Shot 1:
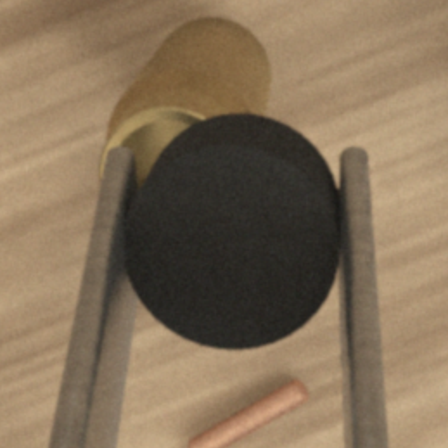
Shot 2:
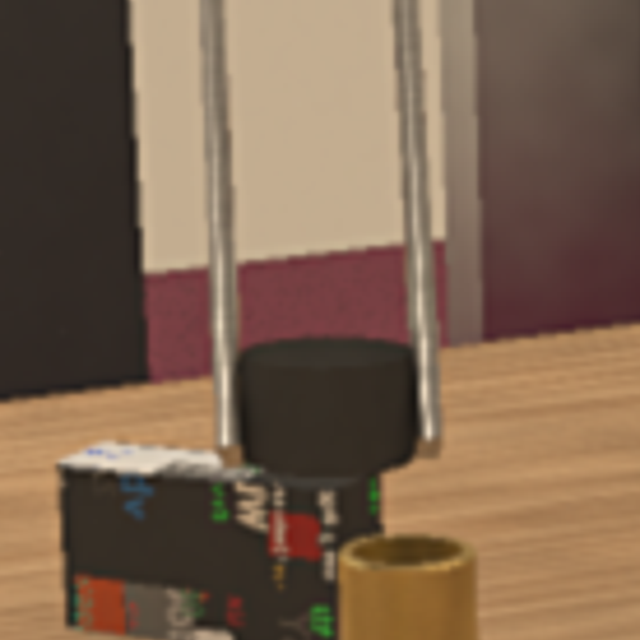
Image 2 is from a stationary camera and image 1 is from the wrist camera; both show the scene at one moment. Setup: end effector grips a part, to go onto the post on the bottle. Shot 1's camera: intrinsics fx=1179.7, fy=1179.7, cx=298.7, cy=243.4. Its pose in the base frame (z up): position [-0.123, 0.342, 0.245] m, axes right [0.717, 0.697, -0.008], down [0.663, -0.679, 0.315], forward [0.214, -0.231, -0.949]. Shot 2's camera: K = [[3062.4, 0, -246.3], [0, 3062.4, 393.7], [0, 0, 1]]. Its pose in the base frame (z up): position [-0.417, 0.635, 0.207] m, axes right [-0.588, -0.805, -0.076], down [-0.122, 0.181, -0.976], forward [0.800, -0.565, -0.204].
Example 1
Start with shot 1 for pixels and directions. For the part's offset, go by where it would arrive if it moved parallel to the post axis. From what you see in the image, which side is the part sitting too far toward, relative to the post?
The right
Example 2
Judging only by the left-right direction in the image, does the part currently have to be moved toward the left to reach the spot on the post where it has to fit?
Yes
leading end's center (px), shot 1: (242, 208)
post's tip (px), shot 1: (169, 177)
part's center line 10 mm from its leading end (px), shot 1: (235, 232)
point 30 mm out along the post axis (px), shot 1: (140, 243)
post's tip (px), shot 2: (407, 550)
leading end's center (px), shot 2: (327, 459)
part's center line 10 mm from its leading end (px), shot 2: (327, 394)
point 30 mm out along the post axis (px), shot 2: (400, 357)
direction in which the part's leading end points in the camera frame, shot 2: [0.05, 0.98, 0.19]
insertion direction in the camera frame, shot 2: [0.08, 0.98, 0.20]
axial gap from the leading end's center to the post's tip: 14.6 mm
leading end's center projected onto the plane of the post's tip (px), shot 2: (331, 552)
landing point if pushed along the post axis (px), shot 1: (247, 179)
